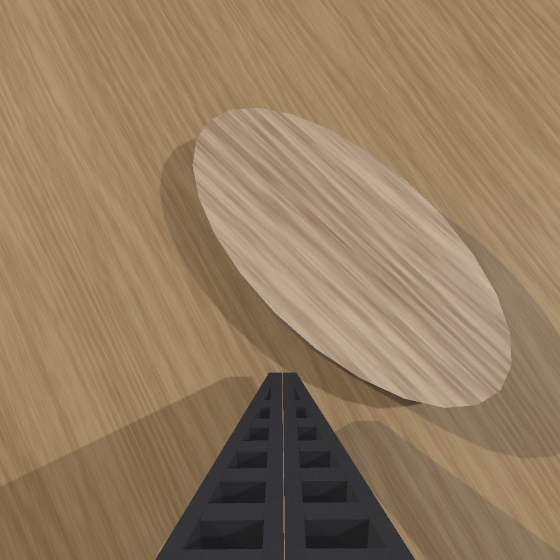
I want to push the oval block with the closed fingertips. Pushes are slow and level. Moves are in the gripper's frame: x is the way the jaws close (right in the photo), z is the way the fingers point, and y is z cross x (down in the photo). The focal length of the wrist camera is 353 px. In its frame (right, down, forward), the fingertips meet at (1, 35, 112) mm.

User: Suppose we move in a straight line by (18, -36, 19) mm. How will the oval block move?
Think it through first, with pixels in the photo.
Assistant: The push goes from (282, 388) to (335, 263).
In the photo, it goes mostly up.
The center of mass is at (338, 251). Projected to the push's height, it's at (340, 247).
The push's line passes through the center of mass.
Pushing up, through the center of mass, slides it with almost no turn.
Answer: It slides along with almost no turn.
